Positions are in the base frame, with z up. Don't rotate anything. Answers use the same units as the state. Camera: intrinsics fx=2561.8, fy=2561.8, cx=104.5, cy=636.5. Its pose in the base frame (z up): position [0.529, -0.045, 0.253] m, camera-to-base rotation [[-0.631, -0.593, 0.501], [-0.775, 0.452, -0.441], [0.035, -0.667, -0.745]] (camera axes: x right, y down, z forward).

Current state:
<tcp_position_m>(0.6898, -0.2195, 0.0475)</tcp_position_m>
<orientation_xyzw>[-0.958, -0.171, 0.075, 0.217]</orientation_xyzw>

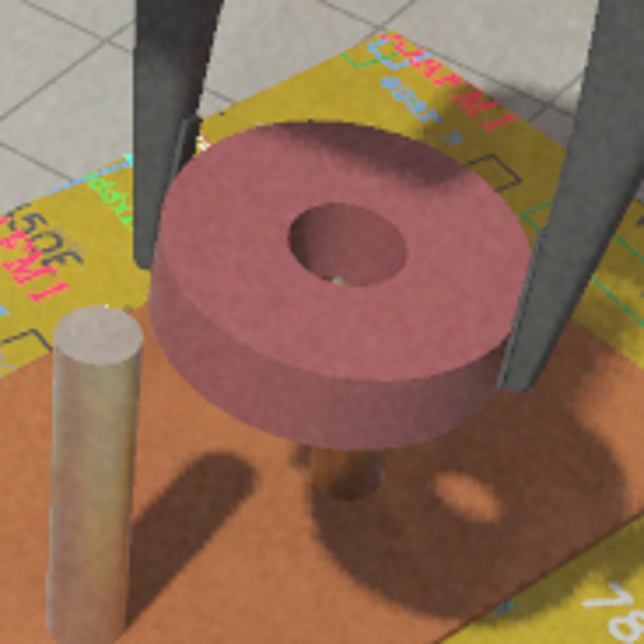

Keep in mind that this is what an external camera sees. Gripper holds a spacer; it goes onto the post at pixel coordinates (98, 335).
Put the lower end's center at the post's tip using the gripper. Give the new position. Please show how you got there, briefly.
Now at (0.6898, -0.2195, 0.0475)
Move by (0.0294, 0.0117, -0.0176)
x: 0.6898 + 0.0294 = 0.7192
y: -0.2195 + 0.0117 = -0.2078
z: 0.0475 - 0.0176 = 0.0299
Answer: (0.7192, -0.2078, 0.0299)
